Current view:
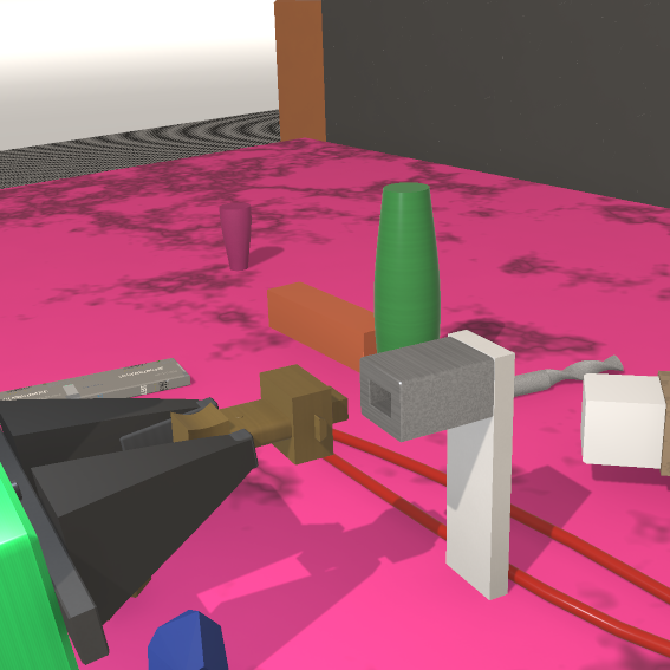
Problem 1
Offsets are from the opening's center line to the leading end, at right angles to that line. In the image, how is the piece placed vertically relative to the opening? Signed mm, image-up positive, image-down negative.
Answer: +2.0 mm
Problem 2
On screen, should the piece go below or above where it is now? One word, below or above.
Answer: below
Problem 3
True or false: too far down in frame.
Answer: False
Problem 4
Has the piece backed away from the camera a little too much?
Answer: Yes
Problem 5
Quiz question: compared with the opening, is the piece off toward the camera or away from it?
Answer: Away from it
